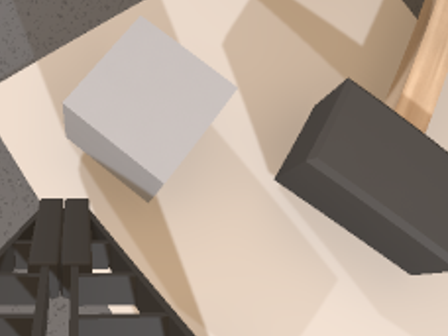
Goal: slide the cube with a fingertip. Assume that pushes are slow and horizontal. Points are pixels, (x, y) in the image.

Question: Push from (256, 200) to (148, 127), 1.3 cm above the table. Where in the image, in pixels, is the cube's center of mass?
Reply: (145, 114)

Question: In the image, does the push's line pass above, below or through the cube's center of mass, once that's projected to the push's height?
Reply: Through it

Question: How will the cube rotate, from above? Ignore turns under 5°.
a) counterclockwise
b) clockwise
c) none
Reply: c
